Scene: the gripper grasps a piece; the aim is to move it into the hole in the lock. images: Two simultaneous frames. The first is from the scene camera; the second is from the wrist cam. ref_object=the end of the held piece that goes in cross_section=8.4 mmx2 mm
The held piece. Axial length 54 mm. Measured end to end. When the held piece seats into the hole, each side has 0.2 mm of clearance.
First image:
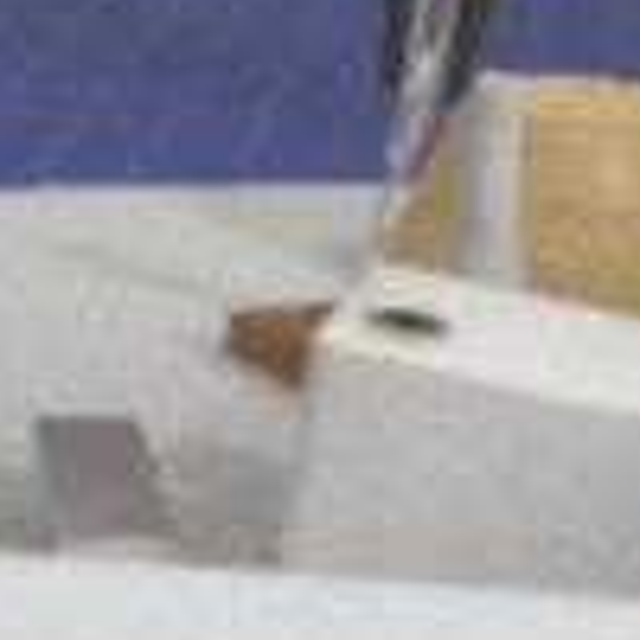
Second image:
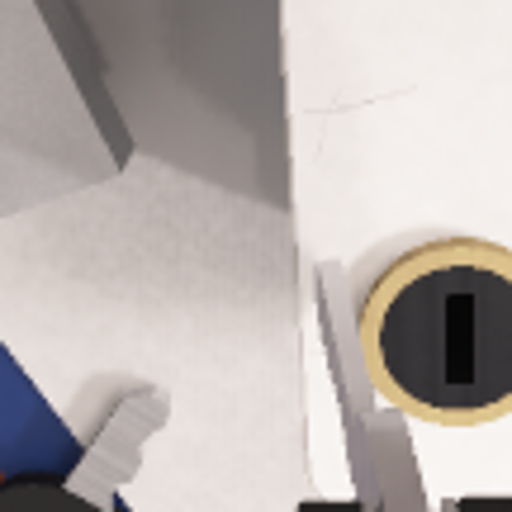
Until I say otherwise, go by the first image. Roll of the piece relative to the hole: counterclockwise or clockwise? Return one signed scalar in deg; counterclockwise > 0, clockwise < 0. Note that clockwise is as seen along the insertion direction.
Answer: 0
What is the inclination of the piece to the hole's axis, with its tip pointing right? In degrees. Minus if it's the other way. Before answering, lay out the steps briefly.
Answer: Tip at (359, 290)
50 mm back along its center line: (432, 60)
If it were straight, that would be at (405, 41)
The difference has a component of 30.6 px right
At about 5.25 px/mm, that's 30.6 / 5.25 = 5.8 mm
Its tail end leans asin(5.8 / 50) = 7° that way, so its tip points left
Final answer: -7
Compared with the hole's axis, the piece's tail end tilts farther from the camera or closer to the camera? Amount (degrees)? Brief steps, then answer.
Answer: If it were straight, the piece would be seen about 74° from end-on
It's seen about 65° from end-on
Its tail end leans 74 - 65 = 9° closer to the camera, so its tip points farther from the camera
Final answer: closer, 9°
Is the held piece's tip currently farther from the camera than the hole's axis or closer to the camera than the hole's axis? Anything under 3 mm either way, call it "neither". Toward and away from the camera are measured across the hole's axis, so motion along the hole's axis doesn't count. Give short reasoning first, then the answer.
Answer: The first image: tip at (359, 290), hole at (408, 321)
The second image: tip at (326, 281), hole at (460, 339)
Let g be the gap along the axis, d the offset away from the first image's camera, and s the offset to the right in the first image
s ≈ -10.4 mm
In the first image it looks 4.1 mm out along the axis: 0.96 g + 0.28 d = 4.1
In the second image it looks -5.9 mm out along the axis: 0.46 g - 0.88 d - 0.1 s = -5.9
Solving: g = 1.7 mm, d = 8.8 mm
Final answer: farther
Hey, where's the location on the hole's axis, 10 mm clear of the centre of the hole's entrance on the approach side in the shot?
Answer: (418, 271)
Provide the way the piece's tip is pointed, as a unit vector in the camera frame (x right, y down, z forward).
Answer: [-0.30, 0.91, 0.28]
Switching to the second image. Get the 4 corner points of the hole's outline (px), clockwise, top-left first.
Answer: (445, 294), (473, 294), (474, 383), (446, 384)
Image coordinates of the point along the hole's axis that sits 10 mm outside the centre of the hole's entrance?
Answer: (463, 394)
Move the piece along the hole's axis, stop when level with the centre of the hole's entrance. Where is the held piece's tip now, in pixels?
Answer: (326, 272)
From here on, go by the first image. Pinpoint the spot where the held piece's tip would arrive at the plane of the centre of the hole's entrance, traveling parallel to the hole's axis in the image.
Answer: (357, 298)
